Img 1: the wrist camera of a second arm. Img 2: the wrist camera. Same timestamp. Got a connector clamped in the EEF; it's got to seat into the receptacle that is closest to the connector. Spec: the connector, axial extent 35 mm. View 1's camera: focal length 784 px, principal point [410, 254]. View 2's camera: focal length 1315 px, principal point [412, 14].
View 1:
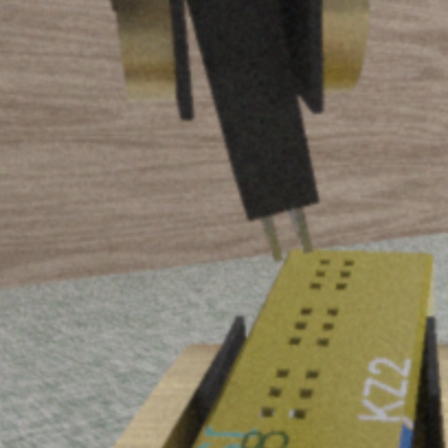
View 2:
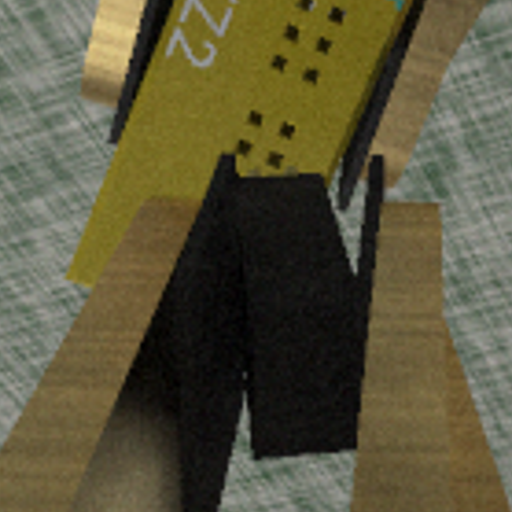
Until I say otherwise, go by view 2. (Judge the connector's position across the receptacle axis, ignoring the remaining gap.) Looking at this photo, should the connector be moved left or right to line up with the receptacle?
It should be moved left.
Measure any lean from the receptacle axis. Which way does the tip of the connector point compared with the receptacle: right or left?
Left
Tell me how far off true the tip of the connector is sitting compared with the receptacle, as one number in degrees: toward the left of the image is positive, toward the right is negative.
7°
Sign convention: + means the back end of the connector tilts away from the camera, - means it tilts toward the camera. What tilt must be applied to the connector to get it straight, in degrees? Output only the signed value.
+5
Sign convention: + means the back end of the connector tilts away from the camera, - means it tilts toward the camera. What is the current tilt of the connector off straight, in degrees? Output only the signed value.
-5
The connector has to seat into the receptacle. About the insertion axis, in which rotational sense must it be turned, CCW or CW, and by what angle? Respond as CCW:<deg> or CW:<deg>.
CW:23
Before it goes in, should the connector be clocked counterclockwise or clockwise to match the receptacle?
clockwise
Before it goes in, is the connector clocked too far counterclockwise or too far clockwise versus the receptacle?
counterclockwise
